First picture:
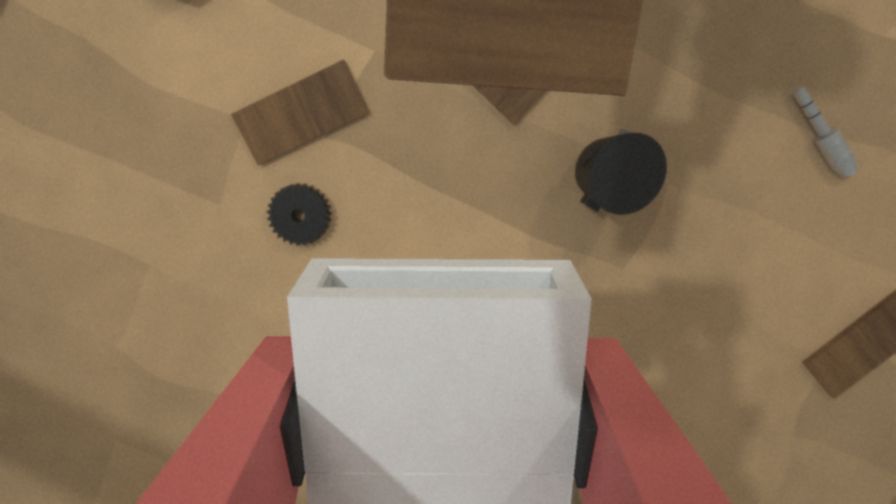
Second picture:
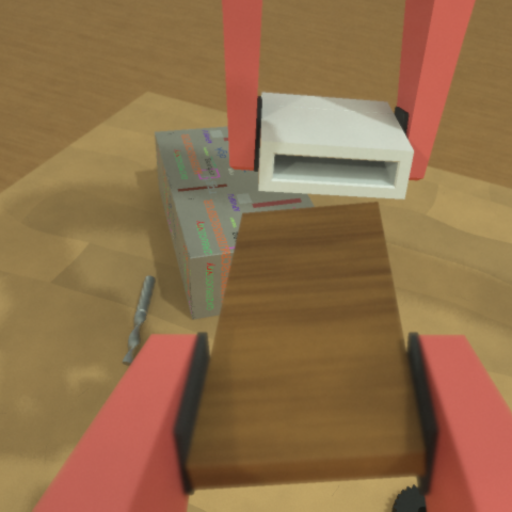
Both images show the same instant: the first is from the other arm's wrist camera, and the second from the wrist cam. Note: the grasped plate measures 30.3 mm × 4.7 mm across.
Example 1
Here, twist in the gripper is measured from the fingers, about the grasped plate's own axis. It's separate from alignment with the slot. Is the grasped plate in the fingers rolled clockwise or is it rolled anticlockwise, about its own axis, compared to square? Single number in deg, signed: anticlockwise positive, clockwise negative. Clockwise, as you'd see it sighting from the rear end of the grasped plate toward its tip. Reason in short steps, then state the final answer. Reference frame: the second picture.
Across its tip, its midline runs from [244, 221] to [378, 210]
Square in the fingers, that would run from [243, 216] to [378, 216]
So it's rolled about 6° anticlockwise
Answer: 6
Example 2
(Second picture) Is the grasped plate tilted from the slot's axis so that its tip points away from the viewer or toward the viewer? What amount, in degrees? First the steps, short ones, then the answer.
If it were straight, the grasped plate would be seen about 29° from end-on
It's seen about 29° from end-on
Its rear end leans 29 - 29 = 0°
Answer: 0°
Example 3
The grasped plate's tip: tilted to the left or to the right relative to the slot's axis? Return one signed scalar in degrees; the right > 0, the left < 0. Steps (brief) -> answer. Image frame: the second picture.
Tip at [310, 216]
50 mm back along its center line: [308, 371]
If it were straight, that would be at [332, 371]
The difference has a component of 23.8 px to the left
At about 6.48 px/mm, that's 23.8 / 6.48 = 3.7 mm
Its rear end leans asin(3.7 / 50) = 4° that way, so its tip points to the right
Answer: 4
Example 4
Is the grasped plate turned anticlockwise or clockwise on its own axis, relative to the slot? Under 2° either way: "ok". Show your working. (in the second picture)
Across its tip, its midline runs from [244, 221] to [378, 210]
Matched to the slot, that would run from [243, 210] to [377, 222]
So it's rolled about 11° anticlockwise
Answer: Anticlockwise
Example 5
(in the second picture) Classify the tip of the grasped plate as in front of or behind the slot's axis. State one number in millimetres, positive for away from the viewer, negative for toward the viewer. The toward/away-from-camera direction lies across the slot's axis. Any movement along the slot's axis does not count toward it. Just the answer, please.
-2.6
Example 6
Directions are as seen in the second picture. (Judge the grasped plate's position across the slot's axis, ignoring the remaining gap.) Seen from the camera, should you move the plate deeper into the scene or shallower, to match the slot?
Deeper
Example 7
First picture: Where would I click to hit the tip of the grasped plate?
[506, 86]
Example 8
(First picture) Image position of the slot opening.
[440, 277]
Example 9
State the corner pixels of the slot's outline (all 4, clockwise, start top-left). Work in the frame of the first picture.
[330, 267], [550, 268], [559, 287], [320, 286]
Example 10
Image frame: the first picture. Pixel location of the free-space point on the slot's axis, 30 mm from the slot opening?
[440, 52]
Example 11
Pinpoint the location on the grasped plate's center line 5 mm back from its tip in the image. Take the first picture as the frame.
[511, 44]
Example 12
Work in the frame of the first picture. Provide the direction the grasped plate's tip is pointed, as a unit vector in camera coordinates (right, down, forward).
[-0.08, 0.94, 0.34]
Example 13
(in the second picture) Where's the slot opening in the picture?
[335, 171]
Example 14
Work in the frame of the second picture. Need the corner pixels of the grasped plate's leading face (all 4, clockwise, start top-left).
[242, 212], [378, 201], [379, 219], [245, 230]
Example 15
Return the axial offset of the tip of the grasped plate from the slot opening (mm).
26.1
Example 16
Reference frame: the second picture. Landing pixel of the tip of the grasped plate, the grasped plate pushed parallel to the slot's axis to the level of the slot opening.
[304, 168]
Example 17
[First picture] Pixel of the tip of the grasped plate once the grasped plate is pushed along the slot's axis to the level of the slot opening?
[498, 278]
